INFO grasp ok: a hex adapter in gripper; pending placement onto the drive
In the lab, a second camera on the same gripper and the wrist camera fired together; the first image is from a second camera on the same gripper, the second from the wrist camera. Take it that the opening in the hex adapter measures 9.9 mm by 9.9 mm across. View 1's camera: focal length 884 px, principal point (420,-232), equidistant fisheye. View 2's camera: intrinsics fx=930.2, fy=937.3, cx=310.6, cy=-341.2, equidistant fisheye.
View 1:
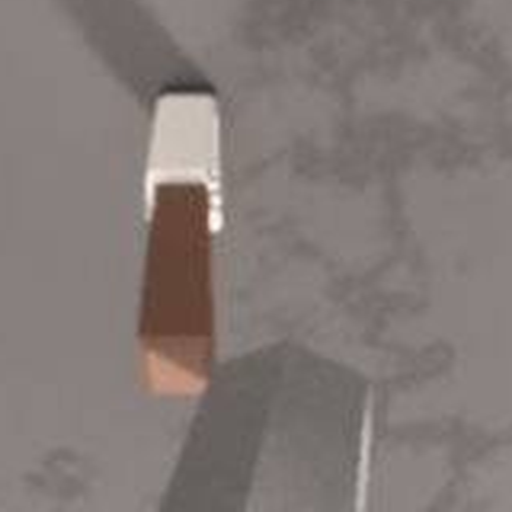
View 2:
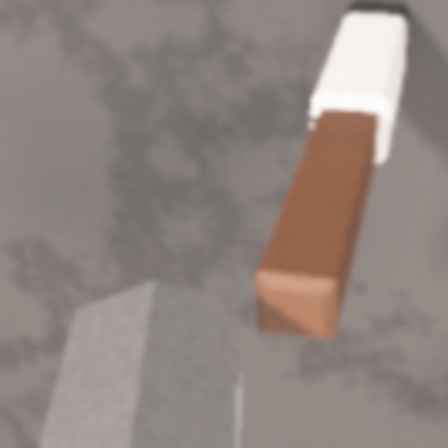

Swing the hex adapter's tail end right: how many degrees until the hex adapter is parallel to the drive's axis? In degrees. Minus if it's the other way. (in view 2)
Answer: -13
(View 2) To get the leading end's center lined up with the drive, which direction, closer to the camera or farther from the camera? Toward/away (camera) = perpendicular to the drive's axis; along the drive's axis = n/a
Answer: Closer
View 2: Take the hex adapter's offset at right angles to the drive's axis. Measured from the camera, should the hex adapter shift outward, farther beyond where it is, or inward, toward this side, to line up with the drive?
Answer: Inward
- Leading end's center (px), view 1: (291,403)
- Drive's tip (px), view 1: (177,371)
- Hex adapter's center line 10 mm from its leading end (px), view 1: (280,457)
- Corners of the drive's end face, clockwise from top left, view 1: (142,347), (206,347), (211,394), (148,394)
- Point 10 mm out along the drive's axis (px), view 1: (176,421)
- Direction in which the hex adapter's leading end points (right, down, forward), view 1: [0.00, 0.03, 1.00]
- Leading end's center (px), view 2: (159,346)
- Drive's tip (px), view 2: (293,313)
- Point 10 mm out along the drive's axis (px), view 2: (276,366)
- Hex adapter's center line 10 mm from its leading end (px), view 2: (151,405)
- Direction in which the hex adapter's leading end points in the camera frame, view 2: [-0.06, 0.01, 1.00]
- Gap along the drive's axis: 8.6 mm
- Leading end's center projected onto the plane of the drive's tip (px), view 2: (181,303)
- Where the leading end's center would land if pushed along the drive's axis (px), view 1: (284,362)
